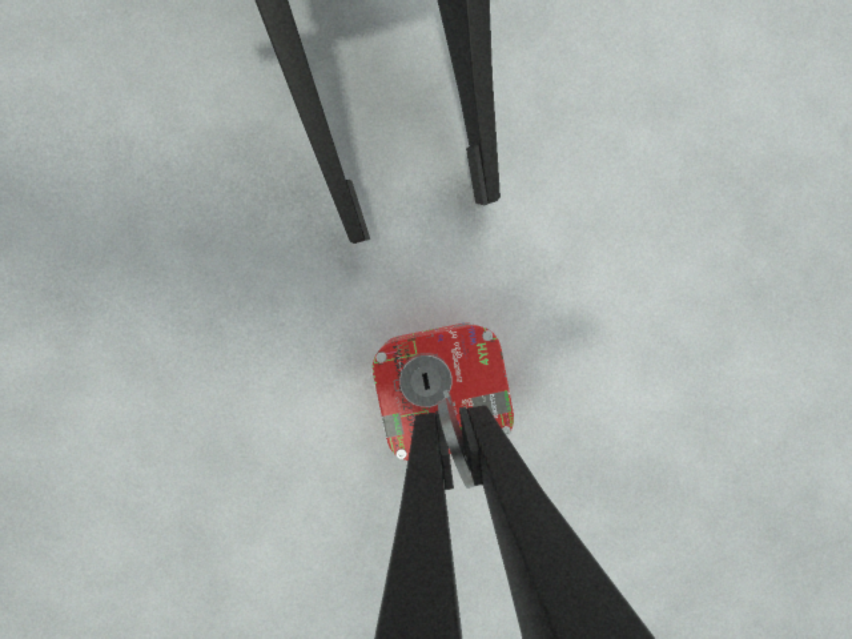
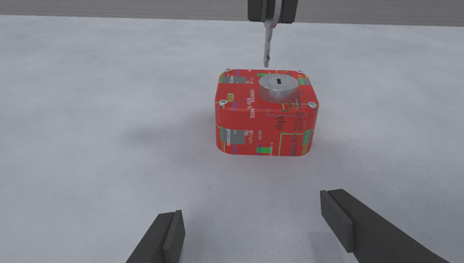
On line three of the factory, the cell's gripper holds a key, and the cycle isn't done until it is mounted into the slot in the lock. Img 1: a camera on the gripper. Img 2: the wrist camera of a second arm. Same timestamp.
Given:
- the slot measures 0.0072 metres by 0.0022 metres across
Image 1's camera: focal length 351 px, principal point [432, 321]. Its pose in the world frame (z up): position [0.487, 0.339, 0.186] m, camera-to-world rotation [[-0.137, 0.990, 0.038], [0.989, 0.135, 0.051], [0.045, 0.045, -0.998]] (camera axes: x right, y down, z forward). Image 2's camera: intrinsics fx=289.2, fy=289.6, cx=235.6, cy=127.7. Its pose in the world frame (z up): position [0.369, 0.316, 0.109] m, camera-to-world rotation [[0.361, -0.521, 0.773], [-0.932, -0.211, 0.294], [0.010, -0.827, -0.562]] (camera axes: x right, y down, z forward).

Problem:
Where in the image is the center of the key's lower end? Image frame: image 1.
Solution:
[446, 391]
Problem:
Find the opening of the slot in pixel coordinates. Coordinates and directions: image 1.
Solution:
[426, 381]
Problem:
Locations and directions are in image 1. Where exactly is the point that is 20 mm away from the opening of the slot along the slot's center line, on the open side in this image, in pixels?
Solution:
[427, 393]
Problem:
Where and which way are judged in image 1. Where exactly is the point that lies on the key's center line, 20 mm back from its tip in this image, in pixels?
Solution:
[452, 418]
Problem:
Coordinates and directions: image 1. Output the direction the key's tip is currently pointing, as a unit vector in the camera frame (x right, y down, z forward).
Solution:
[-0.06, -0.27, 0.96]
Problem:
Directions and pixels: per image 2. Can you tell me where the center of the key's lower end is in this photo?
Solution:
[266, 67]
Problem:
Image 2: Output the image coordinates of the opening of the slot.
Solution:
[279, 81]
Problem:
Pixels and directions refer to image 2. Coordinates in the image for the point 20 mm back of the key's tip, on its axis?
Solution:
[269, 29]
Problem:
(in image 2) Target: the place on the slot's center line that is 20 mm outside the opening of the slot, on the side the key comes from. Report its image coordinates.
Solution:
[282, 46]
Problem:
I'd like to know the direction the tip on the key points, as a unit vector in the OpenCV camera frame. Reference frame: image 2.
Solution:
[-0.05, 0.93, 0.36]
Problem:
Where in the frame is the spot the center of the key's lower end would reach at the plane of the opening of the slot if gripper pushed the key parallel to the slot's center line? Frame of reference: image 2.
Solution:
[265, 77]
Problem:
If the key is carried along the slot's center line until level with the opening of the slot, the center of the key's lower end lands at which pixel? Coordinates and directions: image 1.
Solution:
[445, 388]
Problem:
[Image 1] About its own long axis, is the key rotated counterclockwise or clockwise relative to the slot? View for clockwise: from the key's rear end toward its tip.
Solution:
counterclockwise
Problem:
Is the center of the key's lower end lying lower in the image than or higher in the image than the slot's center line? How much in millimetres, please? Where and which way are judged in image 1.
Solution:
lower, 3 mm
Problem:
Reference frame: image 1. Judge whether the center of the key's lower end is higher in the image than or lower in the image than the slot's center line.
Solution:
lower
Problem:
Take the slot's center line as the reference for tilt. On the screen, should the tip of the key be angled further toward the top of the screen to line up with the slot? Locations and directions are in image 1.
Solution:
No
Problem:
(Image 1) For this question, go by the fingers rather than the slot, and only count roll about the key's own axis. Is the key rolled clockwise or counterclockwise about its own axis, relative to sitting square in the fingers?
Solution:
counterclockwise
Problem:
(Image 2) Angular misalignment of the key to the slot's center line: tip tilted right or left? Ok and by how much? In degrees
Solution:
0°
